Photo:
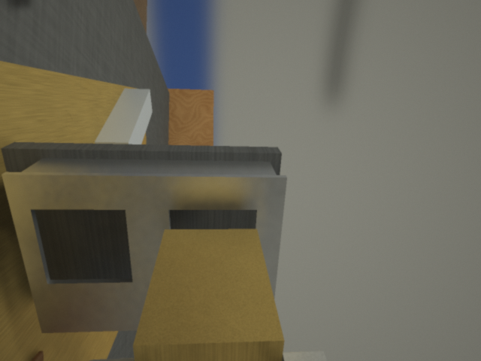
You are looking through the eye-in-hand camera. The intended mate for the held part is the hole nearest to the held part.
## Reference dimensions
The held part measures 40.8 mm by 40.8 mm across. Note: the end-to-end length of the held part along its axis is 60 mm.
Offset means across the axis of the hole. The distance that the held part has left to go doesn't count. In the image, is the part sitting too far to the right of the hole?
No
